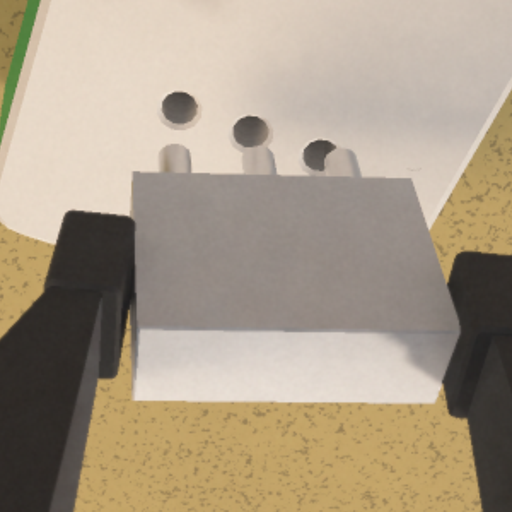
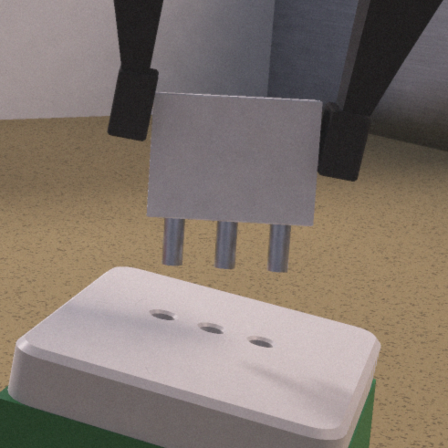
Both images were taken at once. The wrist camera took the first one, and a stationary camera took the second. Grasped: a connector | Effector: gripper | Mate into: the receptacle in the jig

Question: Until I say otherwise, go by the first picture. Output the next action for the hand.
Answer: Tilt the connector's tail end 7° left and 9° to the near side, pivoting on its leading end. Roll it 14° clockwise, as seen from its tail end. Move the connector 1.1 mm left and 4.9 mm to the far side. Then guide it straight in.
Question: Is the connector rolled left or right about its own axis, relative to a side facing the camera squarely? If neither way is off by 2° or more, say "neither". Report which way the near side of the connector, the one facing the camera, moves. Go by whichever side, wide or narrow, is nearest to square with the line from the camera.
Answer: right
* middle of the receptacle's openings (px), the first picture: (250, 134)
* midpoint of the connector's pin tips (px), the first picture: (257, 159)
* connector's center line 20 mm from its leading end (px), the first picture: (274, 255)
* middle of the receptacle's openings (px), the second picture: (212, 328)
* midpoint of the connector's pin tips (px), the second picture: (224, 267)
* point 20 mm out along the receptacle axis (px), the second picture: (229, 247)
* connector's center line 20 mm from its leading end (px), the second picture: (230, 180)
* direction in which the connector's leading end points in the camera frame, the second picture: [-0.05, 0.99, 0.13]
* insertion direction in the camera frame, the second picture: [-0.17, 0.95, 0.27]
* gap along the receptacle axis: 16.5 mm
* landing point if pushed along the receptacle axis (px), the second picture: (209, 334)
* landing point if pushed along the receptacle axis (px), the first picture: (258, 106)
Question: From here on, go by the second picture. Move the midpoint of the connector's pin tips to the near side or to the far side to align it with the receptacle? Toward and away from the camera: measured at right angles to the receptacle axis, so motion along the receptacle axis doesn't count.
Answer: far side
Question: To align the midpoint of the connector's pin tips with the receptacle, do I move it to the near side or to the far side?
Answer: far side
